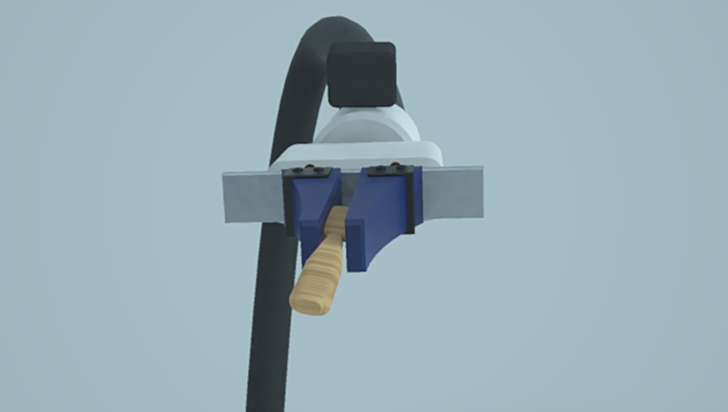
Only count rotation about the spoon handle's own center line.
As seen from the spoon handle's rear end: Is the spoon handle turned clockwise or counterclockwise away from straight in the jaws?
counterclockwise
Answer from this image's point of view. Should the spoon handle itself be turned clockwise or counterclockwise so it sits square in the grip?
counterclockwise
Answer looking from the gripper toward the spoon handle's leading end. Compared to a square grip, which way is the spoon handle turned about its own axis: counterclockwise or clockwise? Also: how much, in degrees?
13° counterclockwise
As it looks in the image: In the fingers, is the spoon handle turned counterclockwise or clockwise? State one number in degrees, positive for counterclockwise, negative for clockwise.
-13
